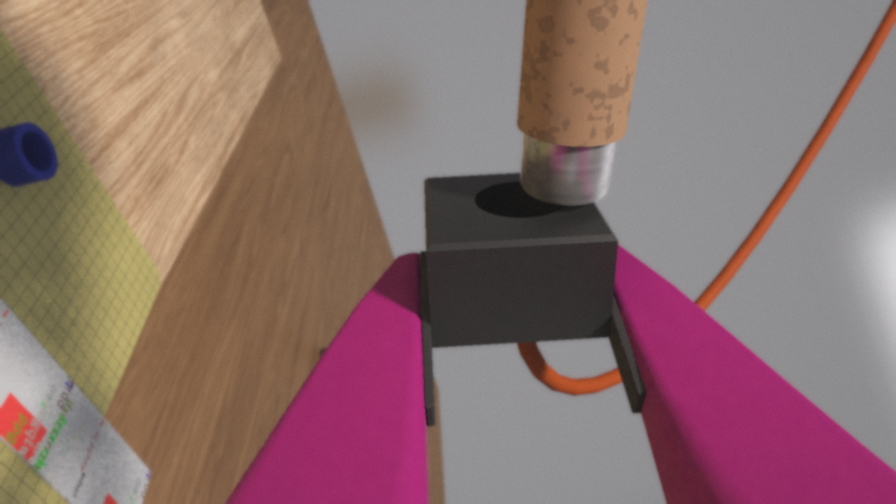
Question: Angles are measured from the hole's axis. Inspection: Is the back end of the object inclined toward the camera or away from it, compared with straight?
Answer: The back end is inclined 3° toward the camera.
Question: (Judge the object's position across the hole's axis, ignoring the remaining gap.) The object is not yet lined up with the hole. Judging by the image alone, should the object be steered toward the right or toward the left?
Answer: Toward the left
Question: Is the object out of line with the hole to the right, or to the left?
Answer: right
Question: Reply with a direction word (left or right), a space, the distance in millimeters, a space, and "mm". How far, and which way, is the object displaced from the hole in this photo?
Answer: right 6.2 mm
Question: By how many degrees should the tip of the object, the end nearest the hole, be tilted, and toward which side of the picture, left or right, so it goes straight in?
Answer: 4° to the right
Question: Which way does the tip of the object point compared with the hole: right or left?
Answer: Left
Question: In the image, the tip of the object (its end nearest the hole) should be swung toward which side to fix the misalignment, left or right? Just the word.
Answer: right
